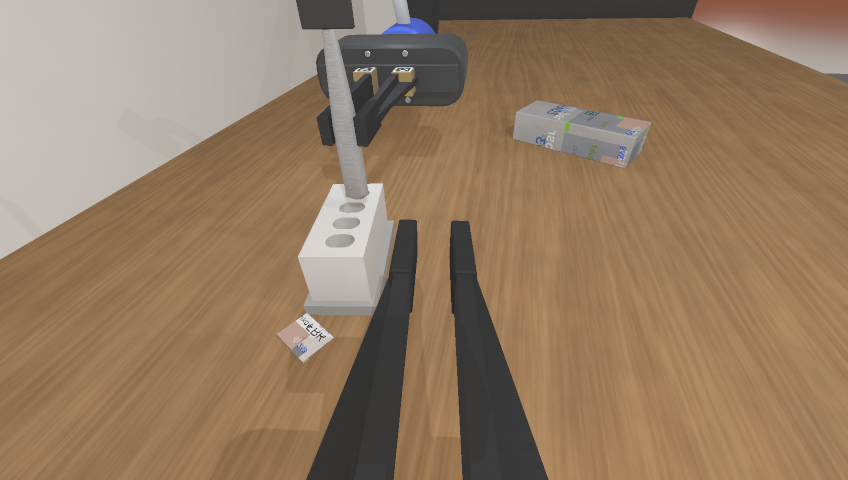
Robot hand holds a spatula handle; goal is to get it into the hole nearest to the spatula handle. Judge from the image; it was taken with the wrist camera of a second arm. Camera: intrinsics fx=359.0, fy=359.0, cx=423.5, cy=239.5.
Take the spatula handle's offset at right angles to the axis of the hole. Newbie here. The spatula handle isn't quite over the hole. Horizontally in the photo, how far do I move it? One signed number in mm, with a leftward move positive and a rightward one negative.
+5.6 mm

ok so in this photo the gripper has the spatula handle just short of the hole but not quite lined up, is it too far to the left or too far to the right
too far to the right

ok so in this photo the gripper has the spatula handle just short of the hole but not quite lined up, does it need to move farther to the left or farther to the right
farther to the left
